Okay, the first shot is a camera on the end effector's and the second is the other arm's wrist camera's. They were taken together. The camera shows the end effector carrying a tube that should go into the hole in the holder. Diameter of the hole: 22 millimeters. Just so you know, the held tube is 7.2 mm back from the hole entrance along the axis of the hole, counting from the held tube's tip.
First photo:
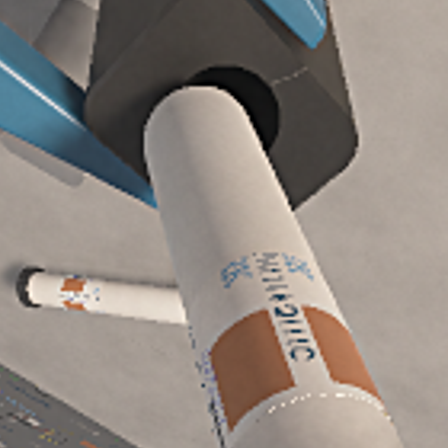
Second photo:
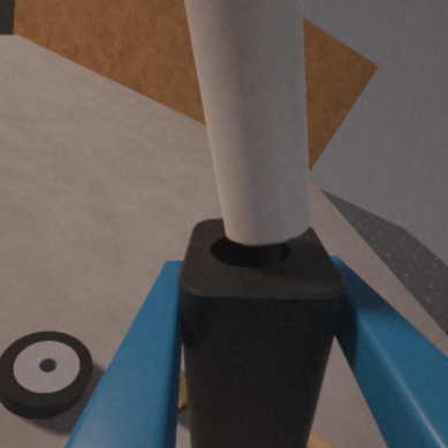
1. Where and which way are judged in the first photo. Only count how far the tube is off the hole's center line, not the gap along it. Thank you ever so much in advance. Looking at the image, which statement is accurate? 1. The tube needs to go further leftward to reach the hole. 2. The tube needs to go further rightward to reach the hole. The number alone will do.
2
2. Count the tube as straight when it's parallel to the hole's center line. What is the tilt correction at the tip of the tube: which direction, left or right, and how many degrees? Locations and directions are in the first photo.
Right, 9°
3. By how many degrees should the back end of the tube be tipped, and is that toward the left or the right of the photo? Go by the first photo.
9°, toward the left.
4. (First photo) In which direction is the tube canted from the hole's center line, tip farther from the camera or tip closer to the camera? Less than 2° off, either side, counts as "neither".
farther
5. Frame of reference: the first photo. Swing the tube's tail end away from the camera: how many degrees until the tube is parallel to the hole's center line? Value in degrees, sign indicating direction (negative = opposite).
6
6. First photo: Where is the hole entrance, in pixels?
x=225, y=121
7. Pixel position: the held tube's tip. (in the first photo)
x=197, y=140
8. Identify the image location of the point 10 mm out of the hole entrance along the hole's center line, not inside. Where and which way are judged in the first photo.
x=226, y=148
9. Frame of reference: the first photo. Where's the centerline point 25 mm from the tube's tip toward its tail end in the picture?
x=218, y=201
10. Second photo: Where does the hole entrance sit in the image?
x=249, y=249
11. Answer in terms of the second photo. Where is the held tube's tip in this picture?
x=267, y=230
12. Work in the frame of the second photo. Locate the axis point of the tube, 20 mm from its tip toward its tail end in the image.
x=258, y=147
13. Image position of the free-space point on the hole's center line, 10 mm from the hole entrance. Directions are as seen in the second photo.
x=251, y=214
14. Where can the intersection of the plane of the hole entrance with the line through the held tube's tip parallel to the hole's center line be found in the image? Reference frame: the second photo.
x=265, y=255
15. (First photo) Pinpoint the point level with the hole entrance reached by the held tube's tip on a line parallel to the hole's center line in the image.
x=197, y=121
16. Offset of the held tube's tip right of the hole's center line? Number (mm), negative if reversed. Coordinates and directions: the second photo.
4
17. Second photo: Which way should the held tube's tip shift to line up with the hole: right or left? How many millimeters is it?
4 mm left
